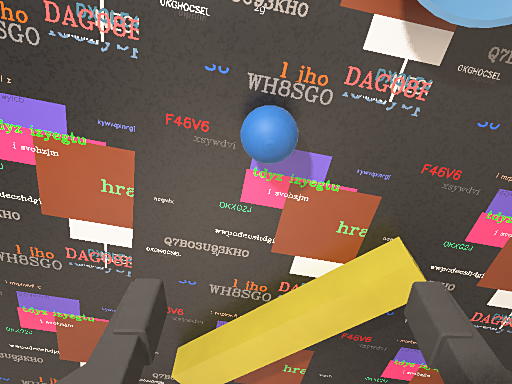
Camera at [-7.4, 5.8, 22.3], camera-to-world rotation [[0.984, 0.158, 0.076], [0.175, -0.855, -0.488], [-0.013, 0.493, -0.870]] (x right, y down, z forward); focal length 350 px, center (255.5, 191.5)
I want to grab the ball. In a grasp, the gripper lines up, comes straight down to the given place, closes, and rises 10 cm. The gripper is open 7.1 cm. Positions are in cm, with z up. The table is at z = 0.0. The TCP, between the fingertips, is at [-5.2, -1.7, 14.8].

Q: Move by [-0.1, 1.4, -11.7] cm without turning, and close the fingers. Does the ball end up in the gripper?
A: No.

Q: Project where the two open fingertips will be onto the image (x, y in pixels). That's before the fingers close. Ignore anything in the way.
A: [213, 122] and [339, 123]
